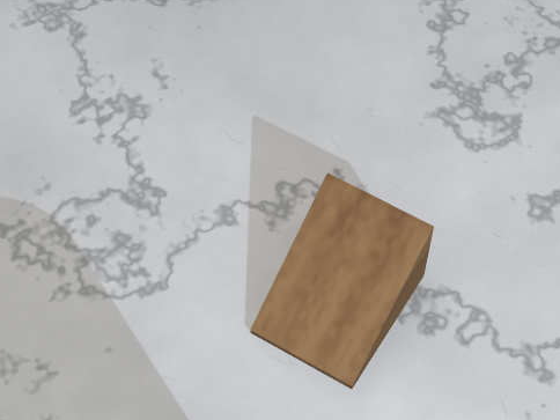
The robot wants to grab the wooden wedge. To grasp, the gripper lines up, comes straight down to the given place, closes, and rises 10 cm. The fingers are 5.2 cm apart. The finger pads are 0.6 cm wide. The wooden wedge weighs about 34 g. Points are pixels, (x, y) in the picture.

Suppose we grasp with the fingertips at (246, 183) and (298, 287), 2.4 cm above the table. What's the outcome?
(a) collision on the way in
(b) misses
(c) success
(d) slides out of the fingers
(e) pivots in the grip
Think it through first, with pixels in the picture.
Way in: clear.
Between the pads: nothing. They close 0.4 cm short of it.
Answer: b
